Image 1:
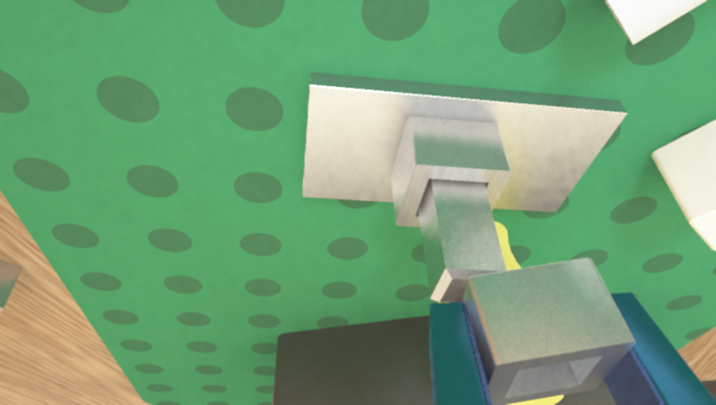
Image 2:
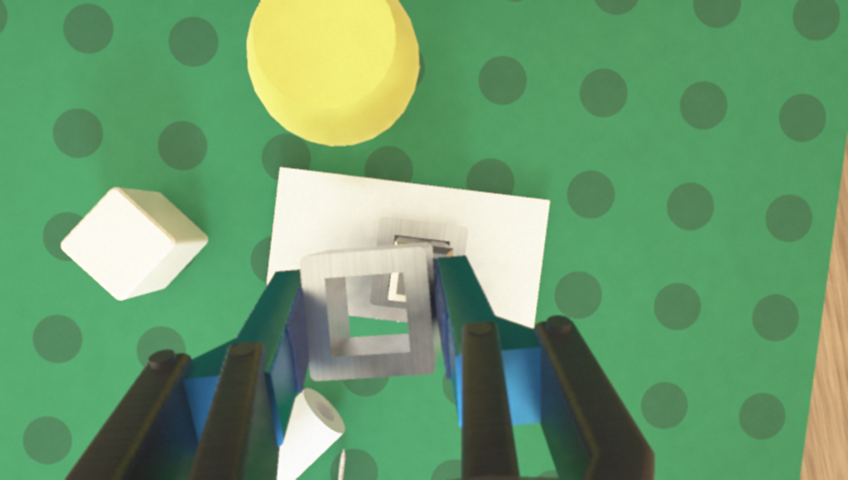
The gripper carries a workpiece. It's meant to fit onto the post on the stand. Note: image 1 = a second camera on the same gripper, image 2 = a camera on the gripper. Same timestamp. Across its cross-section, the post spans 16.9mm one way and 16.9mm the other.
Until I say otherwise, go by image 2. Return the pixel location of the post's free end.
(421, 274)
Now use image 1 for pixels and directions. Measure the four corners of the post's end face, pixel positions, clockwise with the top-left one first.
(452, 279), (498, 281), (482, 303), (439, 301)
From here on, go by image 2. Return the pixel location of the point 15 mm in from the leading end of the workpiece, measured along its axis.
(371, 310)
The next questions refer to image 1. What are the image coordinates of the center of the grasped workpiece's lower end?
(518, 297)
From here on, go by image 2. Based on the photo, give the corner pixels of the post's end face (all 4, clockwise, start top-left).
(401, 249), (446, 254), (440, 299), (395, 294)
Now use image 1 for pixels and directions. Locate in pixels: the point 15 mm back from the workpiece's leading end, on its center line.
(540, 352)
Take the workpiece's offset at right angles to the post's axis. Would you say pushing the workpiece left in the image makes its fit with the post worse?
No
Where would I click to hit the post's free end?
(468, 291)
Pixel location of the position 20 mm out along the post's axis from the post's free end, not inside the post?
(481, 363)
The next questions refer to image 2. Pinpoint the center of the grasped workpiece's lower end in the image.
(381, 301)
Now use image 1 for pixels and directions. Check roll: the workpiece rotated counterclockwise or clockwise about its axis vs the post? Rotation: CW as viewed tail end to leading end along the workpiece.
Counterclockwise
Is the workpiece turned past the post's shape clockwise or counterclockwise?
counterclockwise
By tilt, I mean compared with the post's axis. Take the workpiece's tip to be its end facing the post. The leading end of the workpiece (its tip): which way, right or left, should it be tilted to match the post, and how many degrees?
Right, 6°
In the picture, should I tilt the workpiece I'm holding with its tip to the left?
No
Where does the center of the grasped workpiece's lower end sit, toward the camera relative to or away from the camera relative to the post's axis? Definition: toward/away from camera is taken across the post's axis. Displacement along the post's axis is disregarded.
Toward
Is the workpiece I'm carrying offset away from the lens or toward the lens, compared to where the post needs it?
It's offset toward the lens.
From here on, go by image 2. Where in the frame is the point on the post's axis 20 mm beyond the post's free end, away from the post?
(422, 281)
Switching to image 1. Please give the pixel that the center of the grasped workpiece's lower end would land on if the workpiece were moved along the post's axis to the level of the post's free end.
(513, 278)
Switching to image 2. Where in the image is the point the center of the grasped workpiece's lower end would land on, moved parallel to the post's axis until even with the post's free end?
(382, 298)
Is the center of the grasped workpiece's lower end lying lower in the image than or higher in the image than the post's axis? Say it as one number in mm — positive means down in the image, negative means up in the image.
6.7
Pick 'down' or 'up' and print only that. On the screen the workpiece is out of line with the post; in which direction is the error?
down
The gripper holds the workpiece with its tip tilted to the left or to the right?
The tip is tilted to the right.
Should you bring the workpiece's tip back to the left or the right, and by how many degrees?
The left, 6°
